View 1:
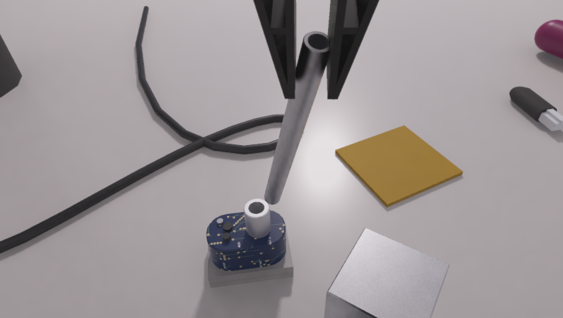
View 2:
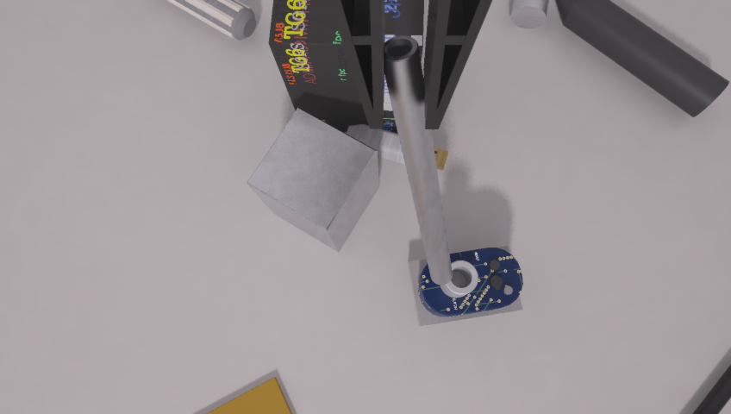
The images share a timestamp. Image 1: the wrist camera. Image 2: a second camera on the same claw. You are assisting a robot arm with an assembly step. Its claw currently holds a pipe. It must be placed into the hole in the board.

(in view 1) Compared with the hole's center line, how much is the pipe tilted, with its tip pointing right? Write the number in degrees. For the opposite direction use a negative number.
-7
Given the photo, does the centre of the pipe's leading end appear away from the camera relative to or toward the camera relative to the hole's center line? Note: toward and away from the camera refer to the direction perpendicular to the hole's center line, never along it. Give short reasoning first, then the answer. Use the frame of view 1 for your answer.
Tip at (272, 197), hole at (256, 207)
Gap along the axis ≈ 7.2 mm
Pushed straight in, it lands at (272, 207)
Its miss has a component of 1.4 px toward the camera
Scale that way ≈ 1.59 px/mm
Offset = 1.4 / 1.59 = 0.9 mm
Answer: toward
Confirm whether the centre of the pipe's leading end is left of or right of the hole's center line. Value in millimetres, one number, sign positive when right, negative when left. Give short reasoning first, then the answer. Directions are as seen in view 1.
Tip at (272, 197), hole at (256, 207)
Gap along the axis ≈ 7.2 mm
Pushed straight in, it lands at (272, 207)
Its miss has a component of 16.4 px right
Scale that way ≈ 2.12 px/mm
Offset = 16.4 / 2.12 = 7.7 mm
Answer: +7.7
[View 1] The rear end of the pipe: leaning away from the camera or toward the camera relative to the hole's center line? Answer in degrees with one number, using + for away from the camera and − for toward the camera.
-21
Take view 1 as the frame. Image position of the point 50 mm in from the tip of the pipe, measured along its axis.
(288, 140)
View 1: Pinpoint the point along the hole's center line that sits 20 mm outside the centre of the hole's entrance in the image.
(253, 177)
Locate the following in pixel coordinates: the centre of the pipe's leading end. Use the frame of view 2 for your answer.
(441, 275)
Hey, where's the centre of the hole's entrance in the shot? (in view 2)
(461, 277)
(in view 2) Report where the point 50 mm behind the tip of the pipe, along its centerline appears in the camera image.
(425, 190)
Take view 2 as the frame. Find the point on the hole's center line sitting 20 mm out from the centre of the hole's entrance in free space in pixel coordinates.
(470, 269)
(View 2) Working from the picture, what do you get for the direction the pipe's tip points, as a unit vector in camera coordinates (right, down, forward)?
[0.21, 0.55, 0.81]
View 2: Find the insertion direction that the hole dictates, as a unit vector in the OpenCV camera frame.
[0.04, 0.25, 0.97]
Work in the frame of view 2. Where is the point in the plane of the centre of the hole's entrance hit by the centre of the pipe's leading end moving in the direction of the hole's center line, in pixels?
(439, 277)
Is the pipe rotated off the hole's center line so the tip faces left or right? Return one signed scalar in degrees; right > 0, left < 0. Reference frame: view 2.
+10
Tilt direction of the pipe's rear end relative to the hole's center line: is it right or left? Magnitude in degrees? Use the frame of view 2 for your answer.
left, 10 deg
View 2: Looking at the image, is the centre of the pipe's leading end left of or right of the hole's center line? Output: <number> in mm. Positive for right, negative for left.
-7.8
